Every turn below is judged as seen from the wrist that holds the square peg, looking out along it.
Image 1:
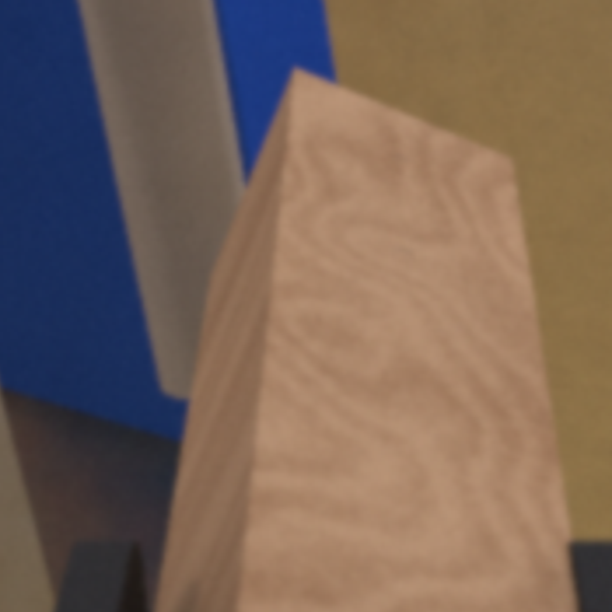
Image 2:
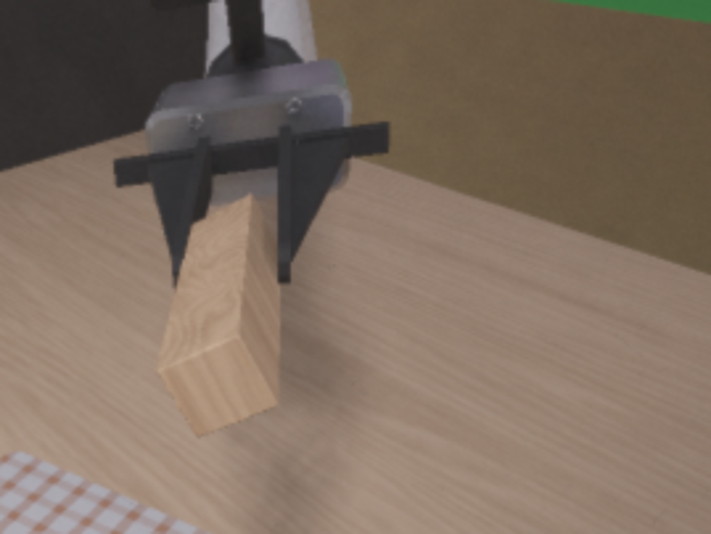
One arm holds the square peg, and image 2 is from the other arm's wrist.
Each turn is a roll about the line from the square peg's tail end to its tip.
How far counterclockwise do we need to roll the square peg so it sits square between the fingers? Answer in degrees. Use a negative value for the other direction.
23
